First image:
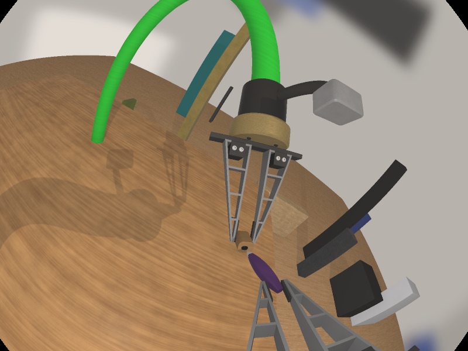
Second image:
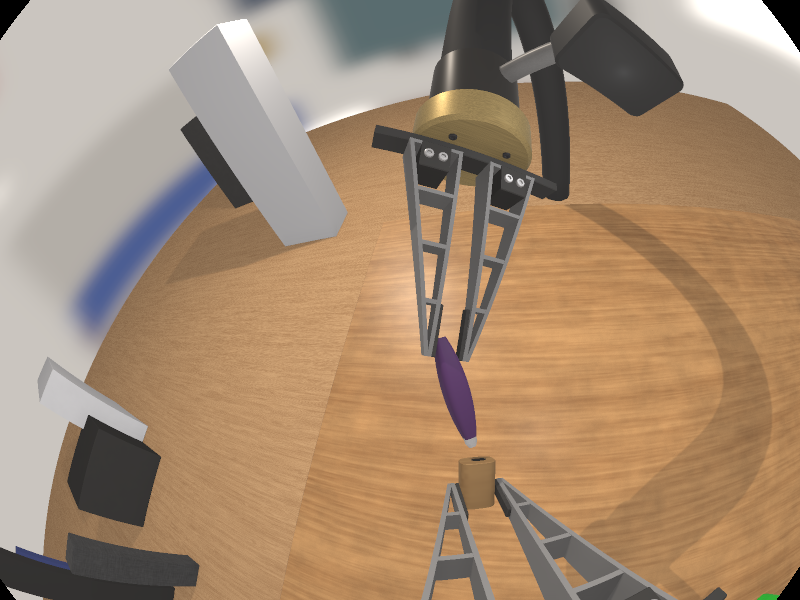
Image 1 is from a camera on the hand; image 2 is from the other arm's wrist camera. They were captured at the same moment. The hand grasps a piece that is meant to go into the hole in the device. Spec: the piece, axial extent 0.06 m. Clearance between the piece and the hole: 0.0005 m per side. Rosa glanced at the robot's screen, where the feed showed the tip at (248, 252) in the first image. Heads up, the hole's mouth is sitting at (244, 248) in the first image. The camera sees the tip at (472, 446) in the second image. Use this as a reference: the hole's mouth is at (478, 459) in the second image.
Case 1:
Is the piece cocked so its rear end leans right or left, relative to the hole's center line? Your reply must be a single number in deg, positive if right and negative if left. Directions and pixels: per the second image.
-15

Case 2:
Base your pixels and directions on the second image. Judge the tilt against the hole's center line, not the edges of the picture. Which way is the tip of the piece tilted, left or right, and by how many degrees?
Right, 15 degrees

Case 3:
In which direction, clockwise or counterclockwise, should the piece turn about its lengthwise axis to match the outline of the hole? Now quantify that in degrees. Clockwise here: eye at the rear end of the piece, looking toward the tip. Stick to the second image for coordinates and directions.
Can't tell exactly from this view: probably between 17° clockwise and 19° counterclockwise. A closer look or another angle would help.

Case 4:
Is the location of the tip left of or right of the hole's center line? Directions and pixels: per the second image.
left

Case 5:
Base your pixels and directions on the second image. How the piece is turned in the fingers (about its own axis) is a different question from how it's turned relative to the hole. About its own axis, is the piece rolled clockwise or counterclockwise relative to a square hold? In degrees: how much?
Unclear from this view: somewhere between 17° clockwise and 20° counterclockwise. A closer look or another angle would help.

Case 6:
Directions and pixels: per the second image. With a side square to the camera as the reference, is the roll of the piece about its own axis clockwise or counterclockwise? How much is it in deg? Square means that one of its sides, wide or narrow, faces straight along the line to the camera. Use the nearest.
Hard to tell from this view: somewhere between 4° clockwise and 32° counterclockwise. I'd look again from closer, or from another side.
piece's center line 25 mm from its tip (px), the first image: (259, 266)
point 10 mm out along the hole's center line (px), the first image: (246, 253)
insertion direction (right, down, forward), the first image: [-0.15, -0.24, 0.96]
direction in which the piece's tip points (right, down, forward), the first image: [-0.40, -0.28, 0.87]
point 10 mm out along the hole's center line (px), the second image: (478, 441)
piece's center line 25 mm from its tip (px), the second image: (459, 402)
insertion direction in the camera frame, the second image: [0.01, 0.96, -0.27]
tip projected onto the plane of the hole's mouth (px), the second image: (472, 459)
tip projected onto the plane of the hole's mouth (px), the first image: (246, 248)

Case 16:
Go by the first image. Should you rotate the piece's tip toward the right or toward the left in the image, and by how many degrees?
Toward the right, 13°

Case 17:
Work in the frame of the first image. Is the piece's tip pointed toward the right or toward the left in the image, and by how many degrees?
Toward the left, 13°

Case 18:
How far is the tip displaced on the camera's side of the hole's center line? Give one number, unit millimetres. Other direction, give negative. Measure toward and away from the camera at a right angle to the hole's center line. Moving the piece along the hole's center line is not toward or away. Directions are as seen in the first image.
-2

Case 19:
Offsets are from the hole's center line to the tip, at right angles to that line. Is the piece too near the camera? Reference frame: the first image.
No
